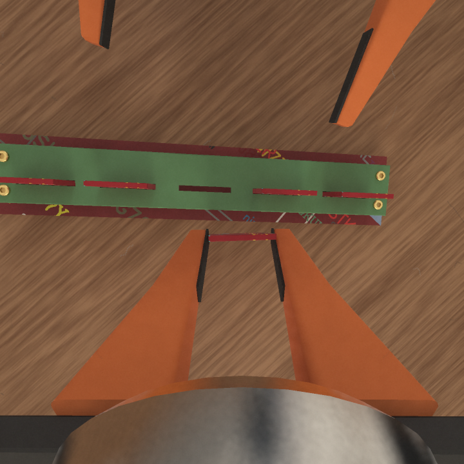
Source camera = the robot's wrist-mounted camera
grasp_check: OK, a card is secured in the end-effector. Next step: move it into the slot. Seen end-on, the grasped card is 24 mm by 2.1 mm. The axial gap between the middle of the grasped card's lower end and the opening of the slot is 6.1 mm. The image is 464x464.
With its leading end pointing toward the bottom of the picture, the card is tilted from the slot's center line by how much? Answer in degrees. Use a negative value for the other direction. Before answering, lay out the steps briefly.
Leading end at [235, 235]
30 mm back along its center line: [242, 237]
If it were straight, that would be at [246, 247]
The difference has a component of 10.3 px toward the top of the picture
At about 2.75 px/mm, that's 10.3 / 2.75 = 3.7 mm
Its tail end leans asin(3.7 / 30) = 7° that way, so its leading end points toward the bottom of the picture
Final answer: +7
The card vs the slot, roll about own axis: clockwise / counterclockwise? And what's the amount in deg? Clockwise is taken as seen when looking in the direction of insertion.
3° counterclockwise
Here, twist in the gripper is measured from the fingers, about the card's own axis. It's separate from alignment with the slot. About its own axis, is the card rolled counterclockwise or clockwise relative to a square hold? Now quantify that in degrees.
1° counterclockwise
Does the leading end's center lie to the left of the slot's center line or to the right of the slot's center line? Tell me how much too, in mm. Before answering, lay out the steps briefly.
Leading end at [235, 235], slot at [205, 189]
Gap along the axis ≈ 6.1 mm
Pushed straight in, it lands at [234, 233]
Its miss has a component of 29.0 px right
Scale that way ≈ 2.1 px/mm
Offset = 29.0 / 2.1 = 13.8 mm
Final answer: 13.8 mm right
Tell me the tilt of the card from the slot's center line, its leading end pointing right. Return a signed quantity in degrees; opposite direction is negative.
+3
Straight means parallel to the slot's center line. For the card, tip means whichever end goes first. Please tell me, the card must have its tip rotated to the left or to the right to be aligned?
To the left.
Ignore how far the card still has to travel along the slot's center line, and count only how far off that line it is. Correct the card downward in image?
No
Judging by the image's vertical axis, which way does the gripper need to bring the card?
Up
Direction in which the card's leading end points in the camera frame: [-0.07, 0.02, 1.00]
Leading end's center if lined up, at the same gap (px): [205, 188]
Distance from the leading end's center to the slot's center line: 25.5 mm
